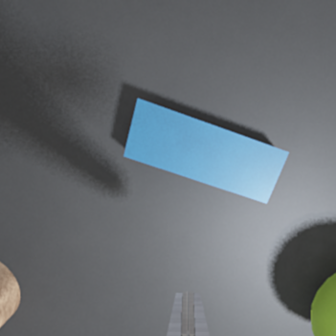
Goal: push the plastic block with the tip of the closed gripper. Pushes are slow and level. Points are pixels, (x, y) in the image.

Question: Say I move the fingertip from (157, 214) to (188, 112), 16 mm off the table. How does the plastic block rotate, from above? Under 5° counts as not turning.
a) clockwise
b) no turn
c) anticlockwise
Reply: a
